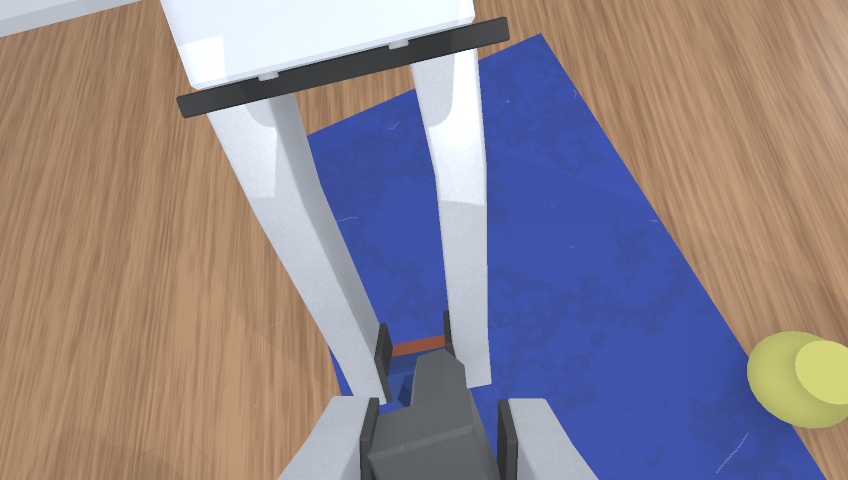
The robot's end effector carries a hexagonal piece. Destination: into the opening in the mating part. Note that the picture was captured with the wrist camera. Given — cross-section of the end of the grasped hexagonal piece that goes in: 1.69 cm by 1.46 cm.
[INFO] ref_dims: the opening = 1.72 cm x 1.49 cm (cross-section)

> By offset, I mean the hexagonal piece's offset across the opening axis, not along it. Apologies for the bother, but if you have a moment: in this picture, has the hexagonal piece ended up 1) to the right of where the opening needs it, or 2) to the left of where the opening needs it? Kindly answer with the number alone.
1

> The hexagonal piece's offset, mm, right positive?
4.3 mm

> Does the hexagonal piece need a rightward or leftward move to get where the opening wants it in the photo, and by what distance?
Leftward, 4.3 mm

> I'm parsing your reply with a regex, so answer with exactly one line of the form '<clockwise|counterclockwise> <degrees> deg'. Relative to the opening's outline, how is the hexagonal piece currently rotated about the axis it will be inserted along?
counterclockwise 6.8 deg

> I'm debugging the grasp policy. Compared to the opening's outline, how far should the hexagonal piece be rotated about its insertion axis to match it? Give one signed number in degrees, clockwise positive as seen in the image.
6.8°

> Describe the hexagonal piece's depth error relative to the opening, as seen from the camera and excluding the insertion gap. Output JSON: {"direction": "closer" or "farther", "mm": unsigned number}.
{"direction": "closer", "mm": 8.9}

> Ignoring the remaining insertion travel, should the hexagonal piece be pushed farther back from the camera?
Yes.

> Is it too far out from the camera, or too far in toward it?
Too far in toward the camera, 8.9 mm.
